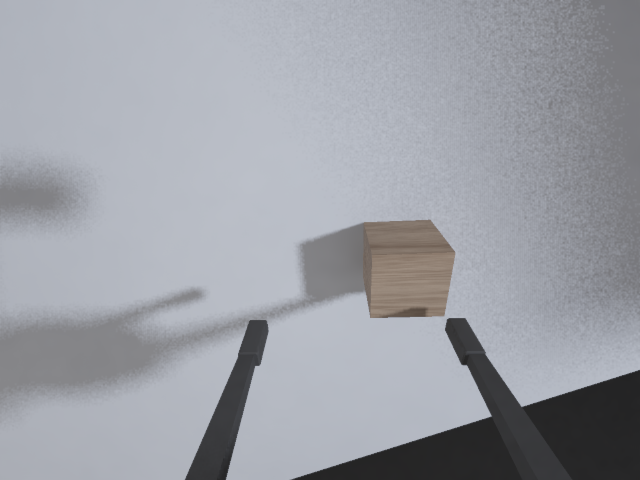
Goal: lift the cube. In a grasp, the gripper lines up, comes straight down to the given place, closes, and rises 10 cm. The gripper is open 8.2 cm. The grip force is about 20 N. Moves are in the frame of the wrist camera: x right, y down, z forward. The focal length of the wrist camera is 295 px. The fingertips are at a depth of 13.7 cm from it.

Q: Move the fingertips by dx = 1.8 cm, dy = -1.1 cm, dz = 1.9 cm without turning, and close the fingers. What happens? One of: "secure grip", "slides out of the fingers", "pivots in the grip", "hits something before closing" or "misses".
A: secure grip

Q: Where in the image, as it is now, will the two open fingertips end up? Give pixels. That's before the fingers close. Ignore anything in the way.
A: (308, 294) and (465, 292)

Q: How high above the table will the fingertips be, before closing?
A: 2.7 cm
